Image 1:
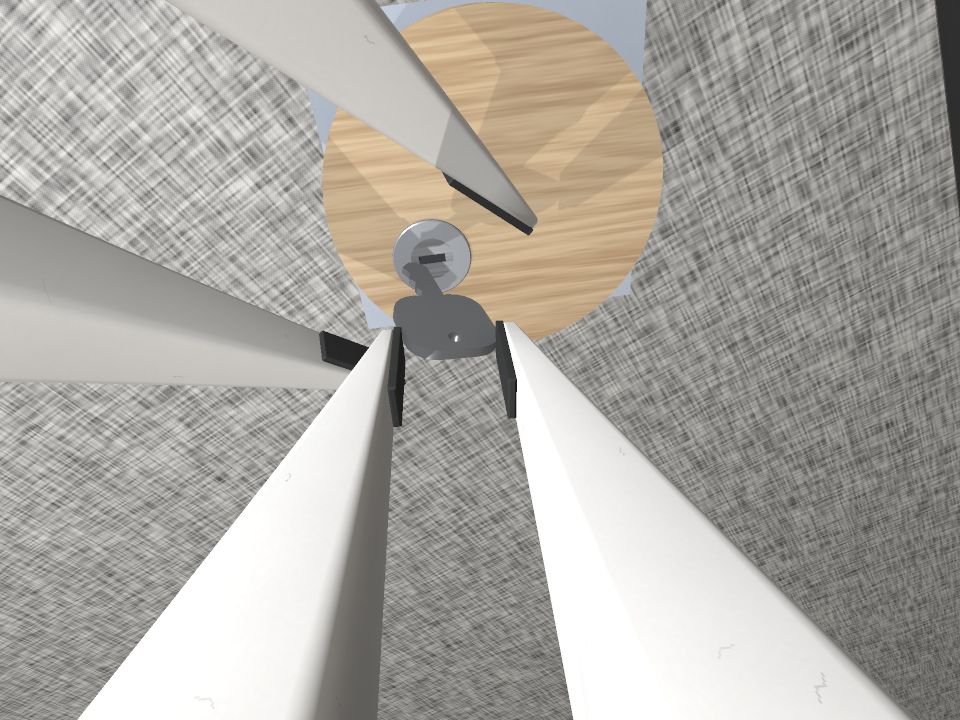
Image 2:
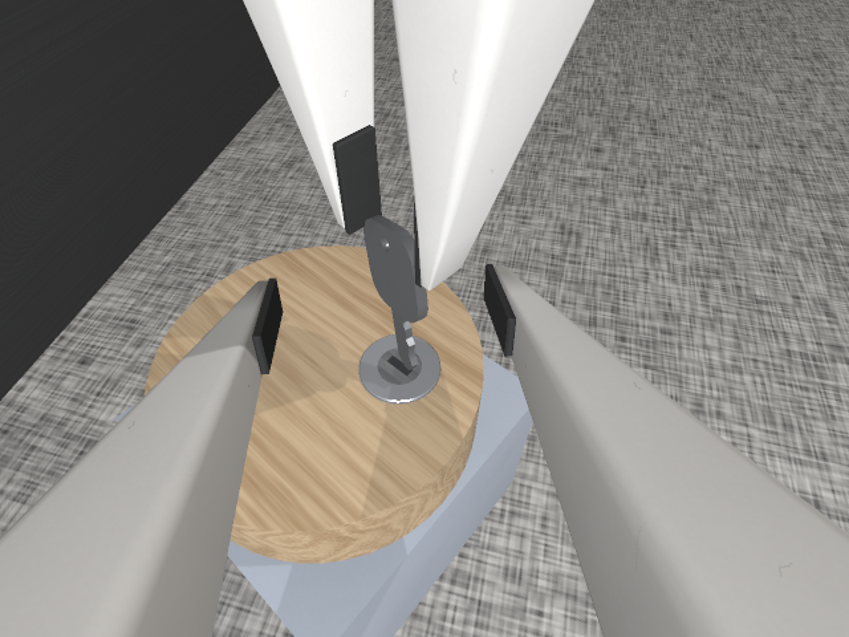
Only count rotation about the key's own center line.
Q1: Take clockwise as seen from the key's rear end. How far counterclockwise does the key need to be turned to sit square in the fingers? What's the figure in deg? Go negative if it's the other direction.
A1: 13

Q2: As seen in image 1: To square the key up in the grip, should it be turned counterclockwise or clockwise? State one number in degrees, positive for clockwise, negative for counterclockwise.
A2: -13
